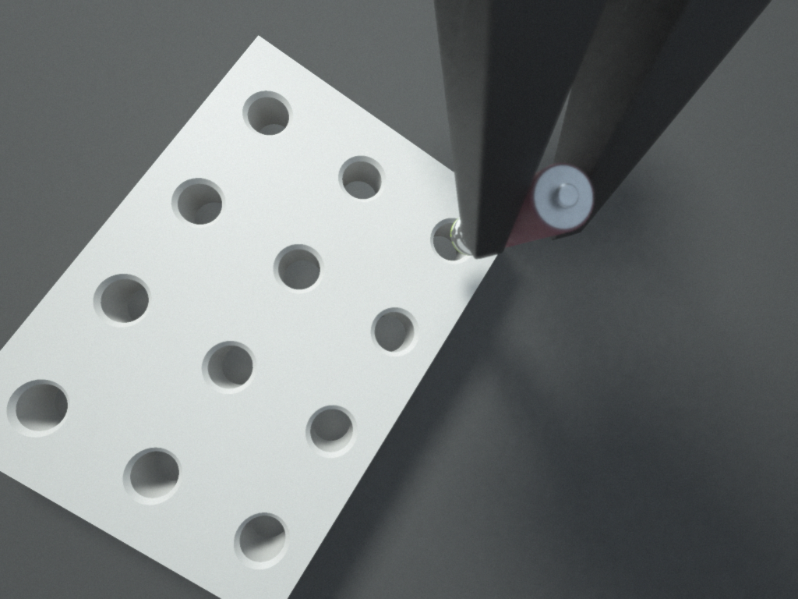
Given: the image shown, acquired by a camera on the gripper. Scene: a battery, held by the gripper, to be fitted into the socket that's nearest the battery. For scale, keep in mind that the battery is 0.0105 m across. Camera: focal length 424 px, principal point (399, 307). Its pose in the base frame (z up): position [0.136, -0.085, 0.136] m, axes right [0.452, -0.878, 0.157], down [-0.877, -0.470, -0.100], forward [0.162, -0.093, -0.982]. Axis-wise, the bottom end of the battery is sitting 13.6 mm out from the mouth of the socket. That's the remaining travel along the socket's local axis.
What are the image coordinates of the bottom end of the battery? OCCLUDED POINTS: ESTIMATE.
(470, 235)
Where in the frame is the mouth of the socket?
(453, 240)
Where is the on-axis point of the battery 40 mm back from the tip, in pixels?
(550, 202)
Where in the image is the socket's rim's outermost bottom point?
(453, 260)
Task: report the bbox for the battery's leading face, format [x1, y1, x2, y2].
[450, 215, 488, 255]
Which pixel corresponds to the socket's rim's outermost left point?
(434, 240)
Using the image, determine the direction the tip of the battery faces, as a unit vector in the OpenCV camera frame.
[-0.16, -0.04, 0.99]
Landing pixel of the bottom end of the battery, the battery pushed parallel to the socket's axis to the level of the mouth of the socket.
(454, 248)
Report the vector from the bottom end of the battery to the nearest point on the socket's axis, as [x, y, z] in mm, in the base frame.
[1.7, 1.3, 0.0]
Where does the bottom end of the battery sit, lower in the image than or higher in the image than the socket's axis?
lower
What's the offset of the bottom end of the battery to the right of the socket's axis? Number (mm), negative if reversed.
0.4
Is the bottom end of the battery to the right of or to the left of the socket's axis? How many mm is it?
right, 0.4 mm
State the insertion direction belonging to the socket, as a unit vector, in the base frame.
[0.00, 0.00, -1.00]
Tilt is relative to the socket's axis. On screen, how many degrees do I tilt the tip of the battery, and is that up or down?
8°, down
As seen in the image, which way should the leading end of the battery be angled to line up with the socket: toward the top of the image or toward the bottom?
bottom
